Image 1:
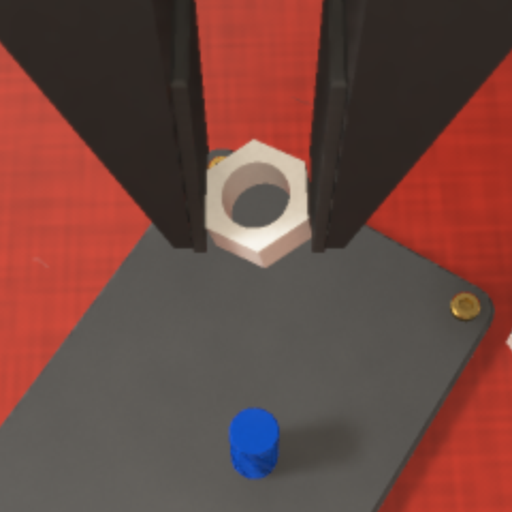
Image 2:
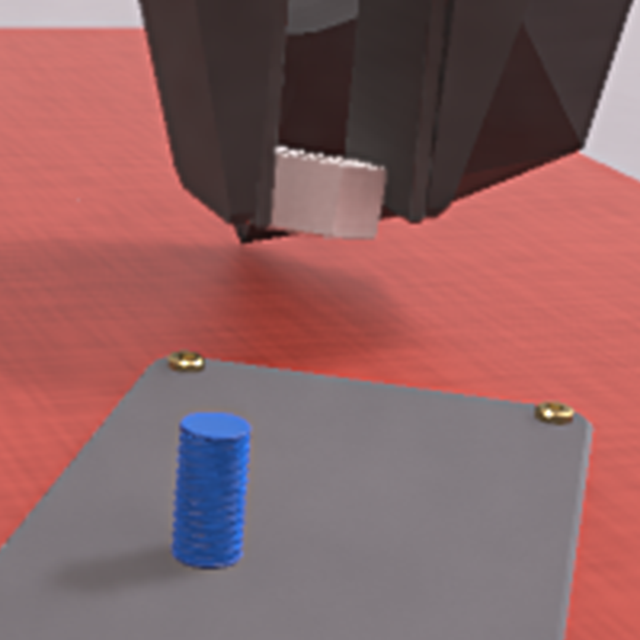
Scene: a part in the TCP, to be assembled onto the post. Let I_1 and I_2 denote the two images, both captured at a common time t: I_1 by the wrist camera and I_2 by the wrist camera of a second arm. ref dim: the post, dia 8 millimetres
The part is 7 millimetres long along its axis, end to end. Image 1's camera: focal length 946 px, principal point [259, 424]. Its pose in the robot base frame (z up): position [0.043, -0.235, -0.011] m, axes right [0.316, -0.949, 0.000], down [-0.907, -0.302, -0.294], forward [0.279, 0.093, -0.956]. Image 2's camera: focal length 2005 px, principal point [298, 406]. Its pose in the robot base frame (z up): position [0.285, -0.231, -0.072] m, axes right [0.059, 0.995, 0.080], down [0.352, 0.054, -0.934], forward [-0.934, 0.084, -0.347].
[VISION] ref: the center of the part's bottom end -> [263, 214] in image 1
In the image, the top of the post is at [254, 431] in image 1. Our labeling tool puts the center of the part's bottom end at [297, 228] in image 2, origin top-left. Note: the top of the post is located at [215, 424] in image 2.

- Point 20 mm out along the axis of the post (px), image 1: [253, 387]
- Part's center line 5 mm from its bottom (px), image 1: [257, 200]
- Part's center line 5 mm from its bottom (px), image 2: [306, 175]
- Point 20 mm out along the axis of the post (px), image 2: [228, 246]
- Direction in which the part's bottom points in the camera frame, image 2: [-0.16, 0.97, 0.16]
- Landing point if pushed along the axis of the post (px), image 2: [275, 502]
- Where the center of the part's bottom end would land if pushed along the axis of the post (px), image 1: [262, 303]

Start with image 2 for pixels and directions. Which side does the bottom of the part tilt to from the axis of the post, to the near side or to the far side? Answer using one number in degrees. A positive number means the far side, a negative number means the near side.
-10.9

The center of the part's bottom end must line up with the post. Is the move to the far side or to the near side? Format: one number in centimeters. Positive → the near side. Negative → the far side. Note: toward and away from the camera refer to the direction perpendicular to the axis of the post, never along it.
-2.02

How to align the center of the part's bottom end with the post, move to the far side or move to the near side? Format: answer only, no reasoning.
Far side

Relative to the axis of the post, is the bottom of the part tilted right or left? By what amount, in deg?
Left, 4.7°

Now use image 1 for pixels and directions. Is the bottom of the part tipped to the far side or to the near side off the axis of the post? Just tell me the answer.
Far side
